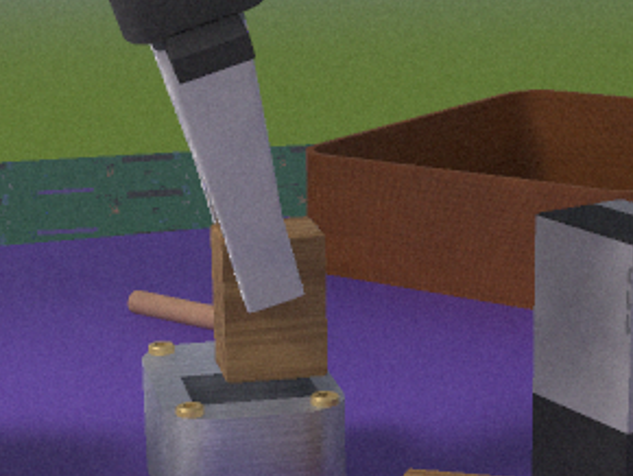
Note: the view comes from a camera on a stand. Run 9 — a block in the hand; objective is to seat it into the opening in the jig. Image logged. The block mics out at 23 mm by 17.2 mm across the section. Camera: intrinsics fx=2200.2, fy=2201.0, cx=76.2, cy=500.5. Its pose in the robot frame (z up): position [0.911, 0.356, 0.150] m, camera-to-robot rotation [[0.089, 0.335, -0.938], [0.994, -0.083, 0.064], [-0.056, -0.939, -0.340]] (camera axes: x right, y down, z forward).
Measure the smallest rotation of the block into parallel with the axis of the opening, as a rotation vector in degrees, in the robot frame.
[0, 0, 0]
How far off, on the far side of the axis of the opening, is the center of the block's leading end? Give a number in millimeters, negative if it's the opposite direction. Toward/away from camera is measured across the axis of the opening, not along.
0.6
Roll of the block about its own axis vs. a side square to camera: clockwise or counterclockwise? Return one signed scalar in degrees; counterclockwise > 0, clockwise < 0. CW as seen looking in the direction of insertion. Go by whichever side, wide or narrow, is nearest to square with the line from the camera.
9
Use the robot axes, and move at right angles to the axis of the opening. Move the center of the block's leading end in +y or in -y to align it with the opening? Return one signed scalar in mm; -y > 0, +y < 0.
5.0
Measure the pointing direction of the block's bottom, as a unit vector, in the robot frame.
[0.00, 0.00, -1.00]
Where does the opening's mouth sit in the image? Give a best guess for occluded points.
(249, 385)
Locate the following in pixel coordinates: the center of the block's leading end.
(270, 370)
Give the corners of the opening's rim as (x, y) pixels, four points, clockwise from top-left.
(180, 376), (302, 366), (321, 395), (193, 405)
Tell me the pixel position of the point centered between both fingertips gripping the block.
(261, 267)
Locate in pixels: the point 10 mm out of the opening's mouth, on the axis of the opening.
(248, 343)
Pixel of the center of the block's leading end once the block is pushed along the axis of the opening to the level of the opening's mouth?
(271, 384)
